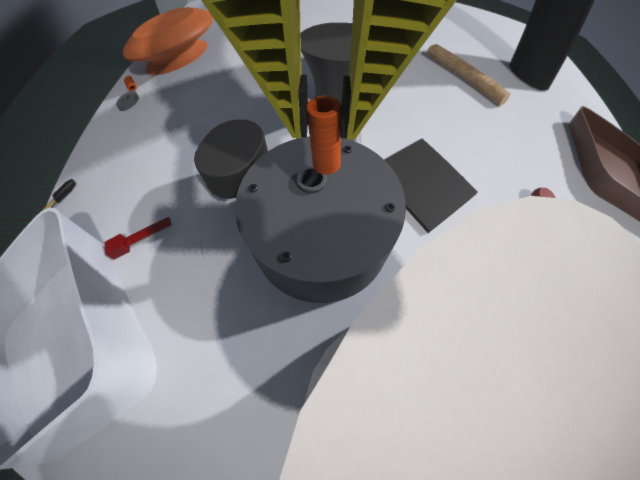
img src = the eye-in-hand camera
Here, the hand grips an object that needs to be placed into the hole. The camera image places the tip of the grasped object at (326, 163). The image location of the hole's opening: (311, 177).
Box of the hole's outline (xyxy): [299, 168, 322, 187]
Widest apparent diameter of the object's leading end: 28 px
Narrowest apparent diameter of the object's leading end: 21 px
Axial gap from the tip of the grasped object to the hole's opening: 23.9 mm
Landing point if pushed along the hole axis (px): (326, 196)
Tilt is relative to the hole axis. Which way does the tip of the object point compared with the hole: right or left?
Right
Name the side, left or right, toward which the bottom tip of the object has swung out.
right
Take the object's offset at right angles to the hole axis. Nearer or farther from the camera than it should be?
nearer
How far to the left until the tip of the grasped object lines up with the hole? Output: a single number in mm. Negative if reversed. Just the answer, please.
6.8
